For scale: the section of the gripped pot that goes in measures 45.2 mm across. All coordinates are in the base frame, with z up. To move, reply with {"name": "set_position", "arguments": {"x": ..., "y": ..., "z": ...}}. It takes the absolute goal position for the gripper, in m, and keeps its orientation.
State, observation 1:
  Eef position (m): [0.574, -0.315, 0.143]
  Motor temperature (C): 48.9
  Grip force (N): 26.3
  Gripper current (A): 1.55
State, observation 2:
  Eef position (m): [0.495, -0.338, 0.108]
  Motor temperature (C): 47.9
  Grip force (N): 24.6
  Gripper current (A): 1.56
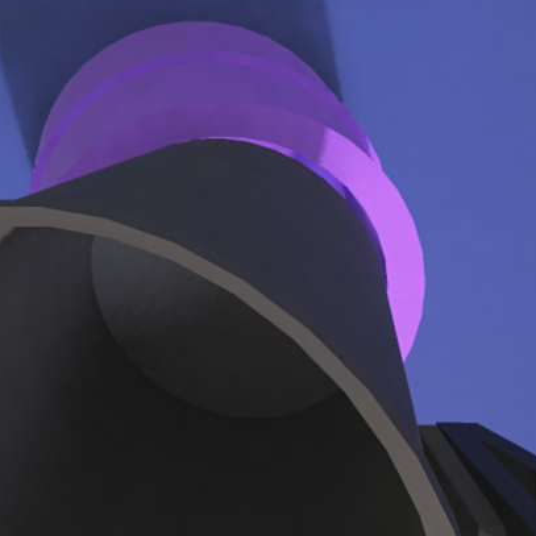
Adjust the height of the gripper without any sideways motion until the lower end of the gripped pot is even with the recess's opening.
{"name": "set_position", "arguments": {"x": 0.495, "y": -0.338, "z": 0.098}}
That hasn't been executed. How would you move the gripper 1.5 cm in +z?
{"name": "set_position", "arguments": {"x": 0.495, "y": -0.338, "z": 0.123}}
